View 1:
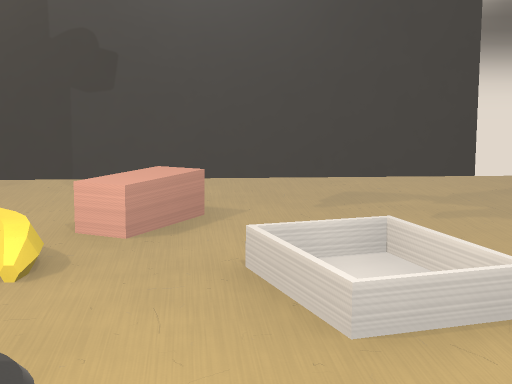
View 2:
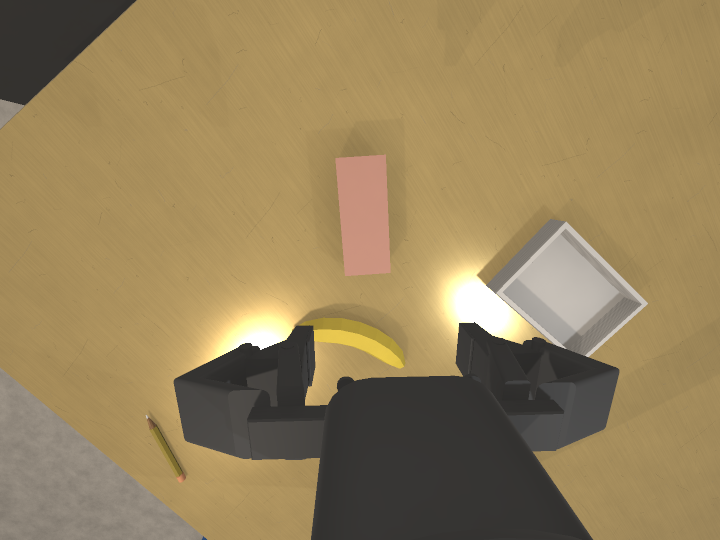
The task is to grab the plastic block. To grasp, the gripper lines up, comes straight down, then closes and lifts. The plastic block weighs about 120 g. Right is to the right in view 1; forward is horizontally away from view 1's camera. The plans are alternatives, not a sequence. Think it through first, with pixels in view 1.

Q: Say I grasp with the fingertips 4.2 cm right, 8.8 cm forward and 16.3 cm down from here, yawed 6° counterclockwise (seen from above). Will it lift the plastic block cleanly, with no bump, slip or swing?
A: Open fingertips: [147, 198] and [221, 204]
Their height above the table: 0.8 cm
Way in: clear.
The fingers overlap it by 2.6 cm from their tips.
Width at the pads: 4.0 cm
Once gripped, the pads press on it head-on.
Weight: about 120 g
Center of mass: [143, 199], 4.9 cm horizontally from the middle of where it's gripped
The pads can hold that.
Answer: Yes

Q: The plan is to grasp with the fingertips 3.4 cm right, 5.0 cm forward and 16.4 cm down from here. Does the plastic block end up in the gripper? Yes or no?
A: Open fingertips: [132, 206] and [205, 214]
Their height above the table: 0.7 cm
Way in: clear.
The fingers overlap it by 2.7 cm from their tips.
Width at the pads: 4.0 cm
Once gripped, the pads press on it head-on.
Weight: about 120 g
Center of mass: [143, 199], 1.7 cm horizontally from the middle of where it's gripped
The pads can hold that.
Answer: Yes

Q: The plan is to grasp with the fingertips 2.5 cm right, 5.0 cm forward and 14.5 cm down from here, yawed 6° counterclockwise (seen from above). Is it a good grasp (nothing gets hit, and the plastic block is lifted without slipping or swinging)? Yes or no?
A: Open fingertips: [117, 182] and [194, 187]
Their height above the table: 2.5 cm
Way in: clear.
The fingers overlap it by 0.9 cm from their tips.
Width at the pads: 4.0 cm
Once gripped, the pads press on it head-on.
Weight: about 120 g
Center of mass: [143, 199], 1.3 cm horizontally from the middle of where it's gripped
The pads can hold that.
Answer: Yes

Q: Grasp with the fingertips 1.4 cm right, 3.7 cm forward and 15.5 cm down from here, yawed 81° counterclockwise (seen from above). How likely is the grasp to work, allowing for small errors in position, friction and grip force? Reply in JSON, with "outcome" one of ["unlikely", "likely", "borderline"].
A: Open fingertips: [100, 207] and [169, 196]
Their height above the table: 1.6 cm
Way in: a finger hits the plastic block at [160, 170].
Answer: {"outcome": "unlikely"}
